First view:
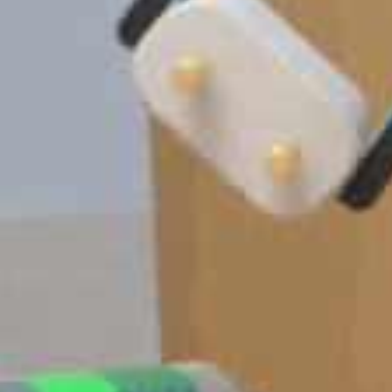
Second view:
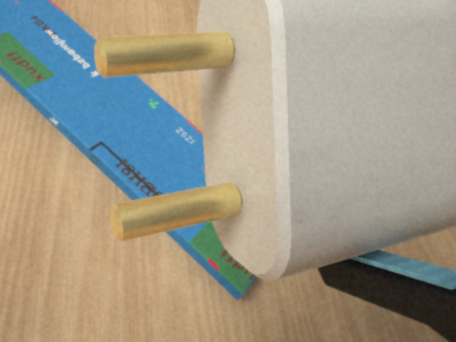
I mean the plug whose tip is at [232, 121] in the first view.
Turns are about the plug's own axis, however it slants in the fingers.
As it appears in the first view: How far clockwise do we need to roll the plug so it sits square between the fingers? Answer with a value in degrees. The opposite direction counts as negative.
-8
